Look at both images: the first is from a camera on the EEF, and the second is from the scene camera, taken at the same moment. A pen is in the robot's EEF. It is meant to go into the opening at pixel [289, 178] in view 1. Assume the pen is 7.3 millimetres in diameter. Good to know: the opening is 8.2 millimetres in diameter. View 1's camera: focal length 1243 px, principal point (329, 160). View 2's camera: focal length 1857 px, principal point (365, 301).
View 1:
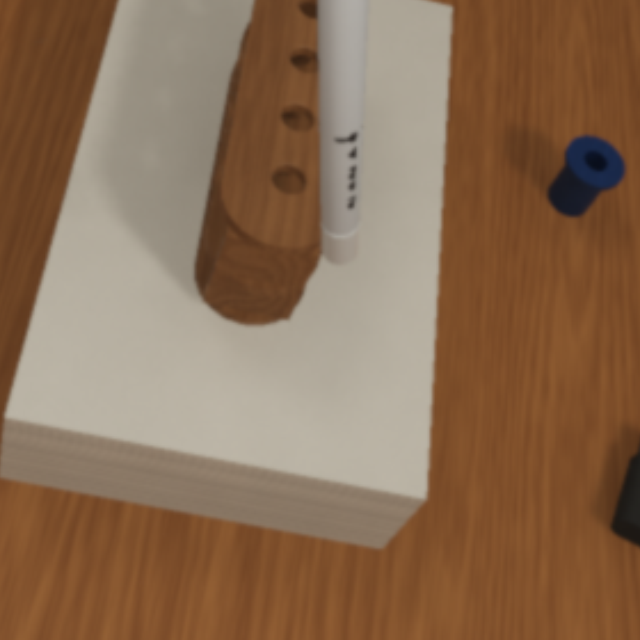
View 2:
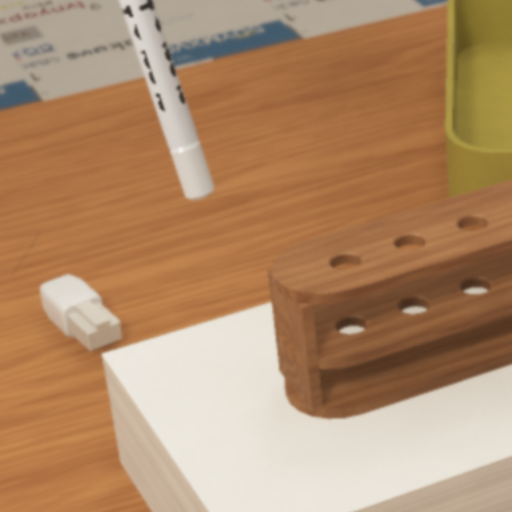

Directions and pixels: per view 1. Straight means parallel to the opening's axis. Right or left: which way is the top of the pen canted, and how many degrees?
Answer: Left, 12 degrees
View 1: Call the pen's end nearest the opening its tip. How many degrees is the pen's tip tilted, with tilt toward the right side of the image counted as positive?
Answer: 12°
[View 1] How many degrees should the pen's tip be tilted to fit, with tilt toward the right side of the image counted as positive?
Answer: -12°
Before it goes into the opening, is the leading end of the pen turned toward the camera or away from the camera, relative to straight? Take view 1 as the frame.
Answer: away
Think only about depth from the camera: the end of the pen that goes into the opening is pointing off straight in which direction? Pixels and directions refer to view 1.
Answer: Away from the camera
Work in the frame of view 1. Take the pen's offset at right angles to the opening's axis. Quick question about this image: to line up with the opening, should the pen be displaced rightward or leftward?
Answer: It should be displaced leftward.
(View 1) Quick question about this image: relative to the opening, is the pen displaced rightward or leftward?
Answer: It's displaced rightward.
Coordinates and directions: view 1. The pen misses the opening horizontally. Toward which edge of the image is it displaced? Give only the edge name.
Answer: right
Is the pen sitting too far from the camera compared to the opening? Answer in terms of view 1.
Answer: No
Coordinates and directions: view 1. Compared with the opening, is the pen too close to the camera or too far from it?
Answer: Too close
